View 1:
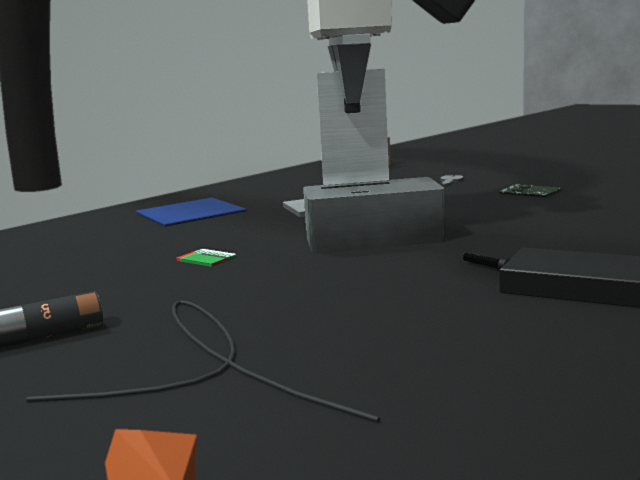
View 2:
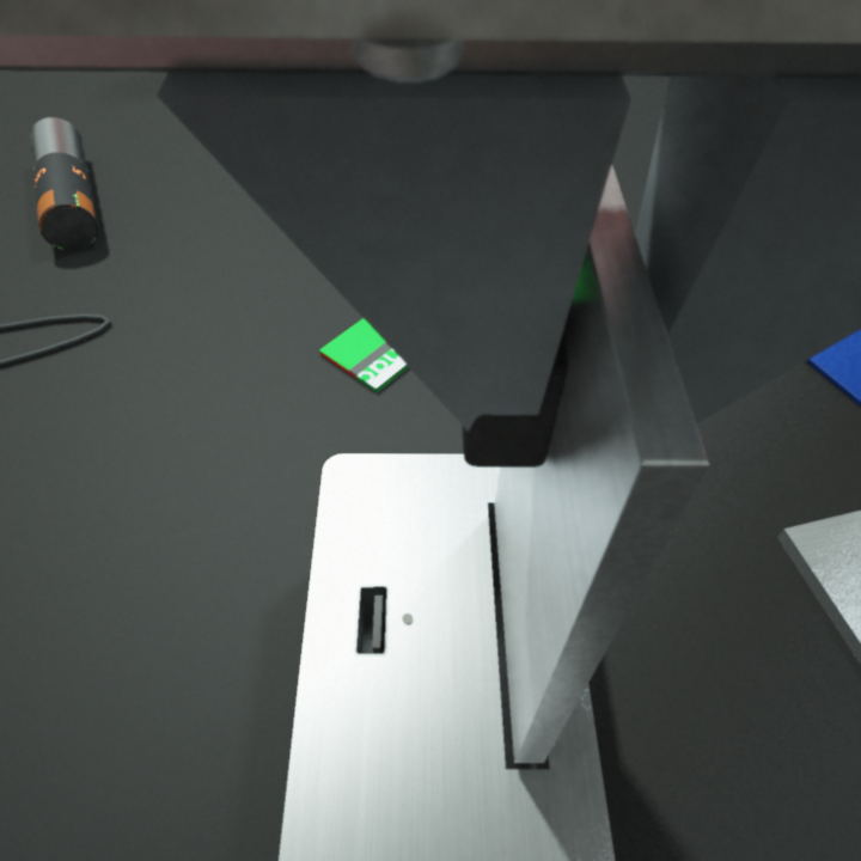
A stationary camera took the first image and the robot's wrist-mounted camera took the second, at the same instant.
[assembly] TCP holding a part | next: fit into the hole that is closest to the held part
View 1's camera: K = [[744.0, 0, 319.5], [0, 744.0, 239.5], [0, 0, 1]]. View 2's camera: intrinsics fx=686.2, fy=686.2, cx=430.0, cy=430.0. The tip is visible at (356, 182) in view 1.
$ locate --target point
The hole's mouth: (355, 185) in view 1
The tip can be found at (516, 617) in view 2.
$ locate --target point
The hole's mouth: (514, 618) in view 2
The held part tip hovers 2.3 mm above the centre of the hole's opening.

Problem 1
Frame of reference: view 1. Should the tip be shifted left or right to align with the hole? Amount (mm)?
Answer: 0.8 mm left

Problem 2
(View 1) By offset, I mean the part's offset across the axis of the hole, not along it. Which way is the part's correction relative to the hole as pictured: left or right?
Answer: Left

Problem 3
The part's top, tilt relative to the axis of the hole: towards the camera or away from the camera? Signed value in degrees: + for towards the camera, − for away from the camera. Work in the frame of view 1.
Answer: -0.3

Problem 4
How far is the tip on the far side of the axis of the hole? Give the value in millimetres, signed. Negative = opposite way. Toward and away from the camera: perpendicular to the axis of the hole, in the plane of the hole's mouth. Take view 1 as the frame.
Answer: 0.1

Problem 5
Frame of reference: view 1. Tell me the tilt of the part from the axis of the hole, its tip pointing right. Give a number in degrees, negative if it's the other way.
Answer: 0.0
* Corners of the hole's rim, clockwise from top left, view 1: (320, 187), (388, 182), (390, 183), (321, 189)
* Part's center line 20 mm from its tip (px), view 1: (354, 154)
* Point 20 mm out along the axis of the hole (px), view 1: (353, 157)
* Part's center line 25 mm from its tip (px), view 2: (534, 545)
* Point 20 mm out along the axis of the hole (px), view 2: (527, 564)
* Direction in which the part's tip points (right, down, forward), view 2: [-0.01, 0.63, 0.78]
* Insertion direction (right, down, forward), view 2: [-0.01, 0.63, 0.78]
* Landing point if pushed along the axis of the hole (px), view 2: (514, 623)
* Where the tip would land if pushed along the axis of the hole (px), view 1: (356, 185)

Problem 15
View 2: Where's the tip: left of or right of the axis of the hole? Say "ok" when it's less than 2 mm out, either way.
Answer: ok
